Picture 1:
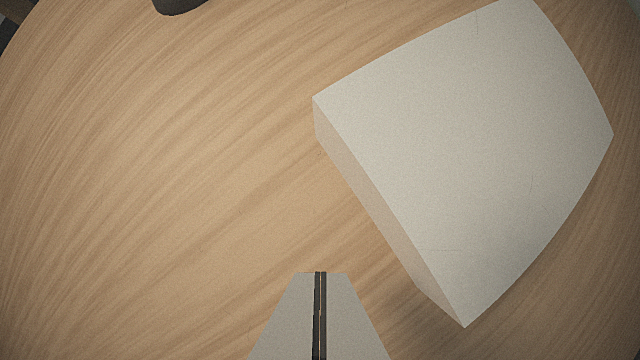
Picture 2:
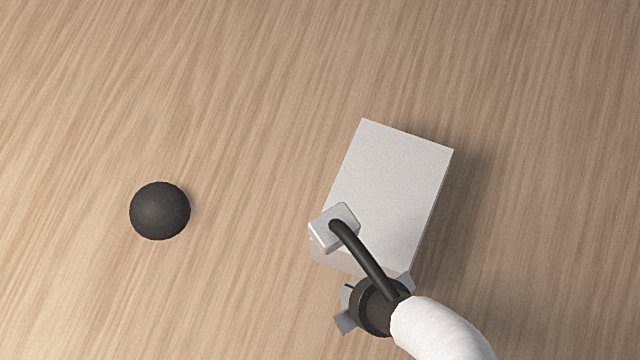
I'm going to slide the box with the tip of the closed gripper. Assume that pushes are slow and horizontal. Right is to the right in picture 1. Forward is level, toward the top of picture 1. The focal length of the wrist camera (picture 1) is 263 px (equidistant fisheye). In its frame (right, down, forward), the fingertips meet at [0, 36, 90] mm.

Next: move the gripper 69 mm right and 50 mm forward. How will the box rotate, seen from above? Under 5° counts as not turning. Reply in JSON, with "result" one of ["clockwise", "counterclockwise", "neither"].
{"result": "neither"}

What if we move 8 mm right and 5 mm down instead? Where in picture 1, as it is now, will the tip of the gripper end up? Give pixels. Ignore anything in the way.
[342, 275]

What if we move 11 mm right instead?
[350, 279]

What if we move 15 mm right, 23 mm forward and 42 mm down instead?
[349, 211]

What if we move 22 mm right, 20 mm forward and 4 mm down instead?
[379, 223]
